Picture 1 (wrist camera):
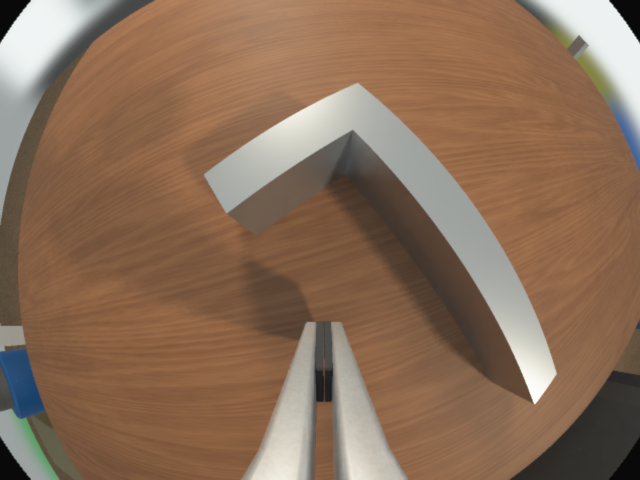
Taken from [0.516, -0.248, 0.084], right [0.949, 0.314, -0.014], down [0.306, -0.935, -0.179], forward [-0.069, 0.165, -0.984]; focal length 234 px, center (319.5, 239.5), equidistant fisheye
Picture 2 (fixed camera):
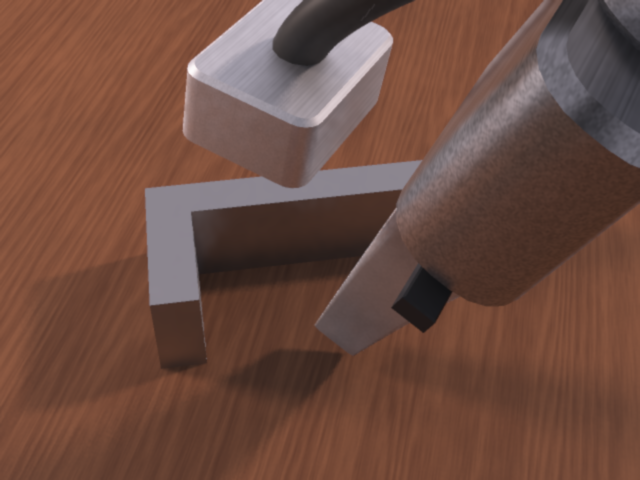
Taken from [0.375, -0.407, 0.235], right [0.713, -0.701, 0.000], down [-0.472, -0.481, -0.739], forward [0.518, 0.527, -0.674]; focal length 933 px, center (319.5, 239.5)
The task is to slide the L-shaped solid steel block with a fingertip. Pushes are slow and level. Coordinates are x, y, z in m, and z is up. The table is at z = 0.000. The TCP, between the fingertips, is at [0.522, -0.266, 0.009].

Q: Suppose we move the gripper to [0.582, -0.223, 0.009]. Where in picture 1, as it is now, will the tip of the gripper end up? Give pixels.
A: [498, 265]

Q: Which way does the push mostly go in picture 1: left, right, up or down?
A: right

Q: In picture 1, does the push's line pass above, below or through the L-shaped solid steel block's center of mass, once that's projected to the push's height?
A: Below it

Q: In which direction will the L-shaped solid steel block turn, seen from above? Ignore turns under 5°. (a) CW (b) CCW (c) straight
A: b

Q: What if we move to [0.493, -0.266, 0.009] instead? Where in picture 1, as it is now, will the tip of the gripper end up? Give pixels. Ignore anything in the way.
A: [241, 308]
